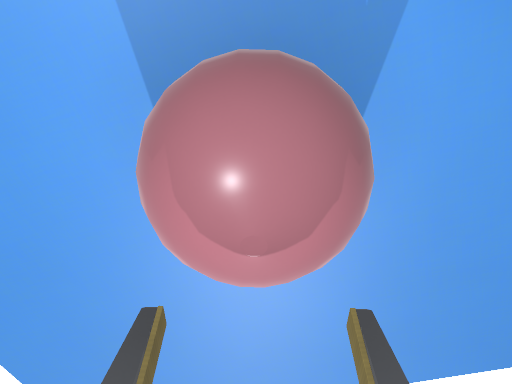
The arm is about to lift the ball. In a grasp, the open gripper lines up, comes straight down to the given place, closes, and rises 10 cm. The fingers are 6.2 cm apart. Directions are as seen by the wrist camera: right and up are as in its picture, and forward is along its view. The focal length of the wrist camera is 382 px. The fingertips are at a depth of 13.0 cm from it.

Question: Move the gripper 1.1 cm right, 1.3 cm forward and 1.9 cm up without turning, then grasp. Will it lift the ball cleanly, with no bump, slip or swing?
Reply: No
